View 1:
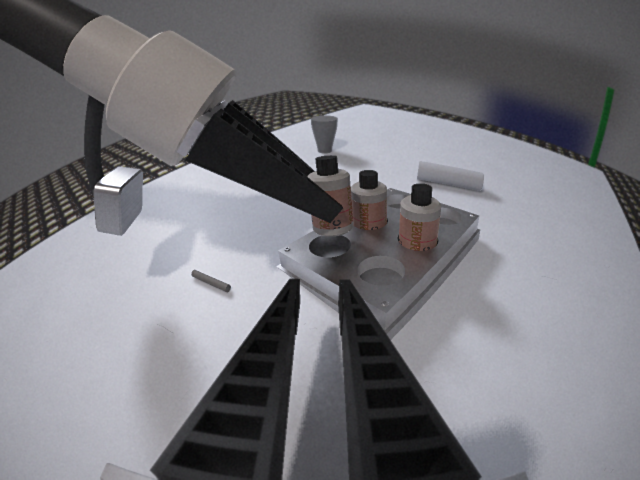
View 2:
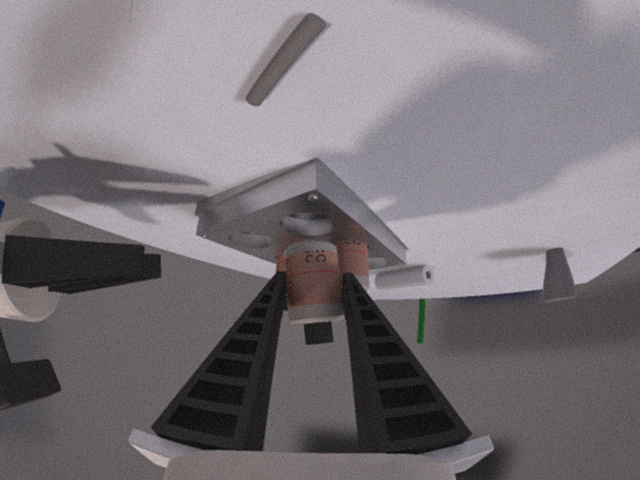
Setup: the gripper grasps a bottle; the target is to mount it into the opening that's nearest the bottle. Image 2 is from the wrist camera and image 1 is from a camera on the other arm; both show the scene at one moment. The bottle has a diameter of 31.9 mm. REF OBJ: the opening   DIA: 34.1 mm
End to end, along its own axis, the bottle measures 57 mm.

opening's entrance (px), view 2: (307, 225)
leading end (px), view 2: (309, 248)
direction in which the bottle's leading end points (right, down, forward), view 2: [-0.10, -0.93, 0.36]
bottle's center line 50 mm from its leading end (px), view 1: (327, 166)
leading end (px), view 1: (333, 228)
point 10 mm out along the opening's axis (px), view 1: (328, 234)

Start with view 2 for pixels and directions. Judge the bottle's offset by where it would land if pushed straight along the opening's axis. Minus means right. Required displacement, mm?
1.6 mm

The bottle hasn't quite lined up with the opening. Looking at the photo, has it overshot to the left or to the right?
It has overshot to the right.
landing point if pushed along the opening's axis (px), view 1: (334, 243)
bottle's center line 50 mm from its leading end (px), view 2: (318, 331)
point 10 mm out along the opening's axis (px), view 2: (307, 240)

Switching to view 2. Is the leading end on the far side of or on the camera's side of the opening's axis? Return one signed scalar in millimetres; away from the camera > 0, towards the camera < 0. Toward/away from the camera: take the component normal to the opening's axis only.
4.1

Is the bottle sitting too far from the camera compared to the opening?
Yes
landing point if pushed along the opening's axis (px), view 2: (310, 228)

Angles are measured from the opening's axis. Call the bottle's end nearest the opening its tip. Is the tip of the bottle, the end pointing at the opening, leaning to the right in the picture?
No
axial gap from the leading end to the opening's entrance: 13.4 mm
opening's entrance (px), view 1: (329, 245)
